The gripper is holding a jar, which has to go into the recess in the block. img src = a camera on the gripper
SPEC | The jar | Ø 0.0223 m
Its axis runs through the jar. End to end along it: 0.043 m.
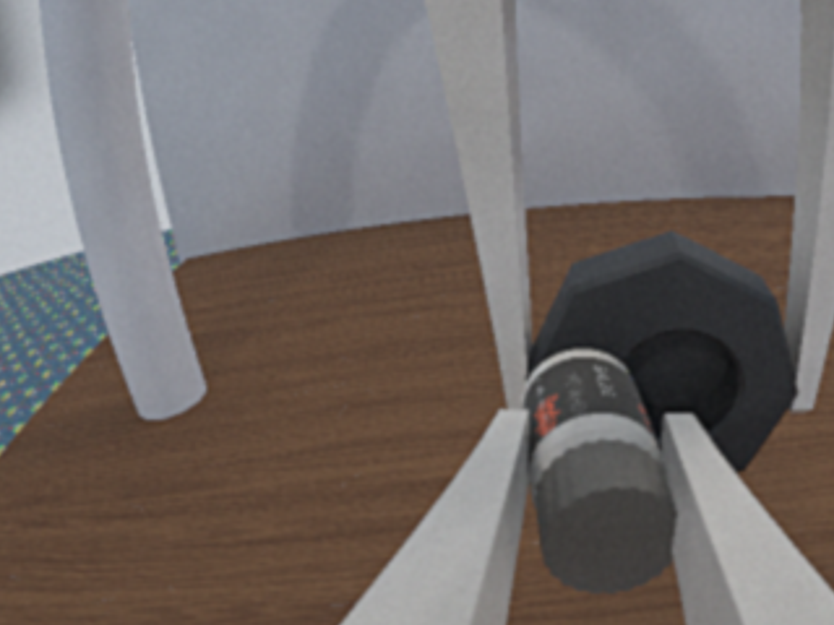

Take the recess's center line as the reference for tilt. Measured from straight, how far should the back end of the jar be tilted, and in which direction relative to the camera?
2°, toward the camera
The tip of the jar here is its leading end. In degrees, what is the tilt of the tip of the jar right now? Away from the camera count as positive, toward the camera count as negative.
-2°
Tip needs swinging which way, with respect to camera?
Away from the camera.
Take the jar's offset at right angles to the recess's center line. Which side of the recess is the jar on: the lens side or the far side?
the lens side
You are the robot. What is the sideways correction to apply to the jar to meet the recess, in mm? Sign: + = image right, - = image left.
+20.6 mm
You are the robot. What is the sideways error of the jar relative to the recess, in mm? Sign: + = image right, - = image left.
-20.6 mm
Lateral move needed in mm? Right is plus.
20.6 mm
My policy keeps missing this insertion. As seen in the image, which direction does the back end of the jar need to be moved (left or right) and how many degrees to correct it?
Left, 8 degrees
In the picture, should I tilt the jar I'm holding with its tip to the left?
No
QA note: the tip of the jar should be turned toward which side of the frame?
Right
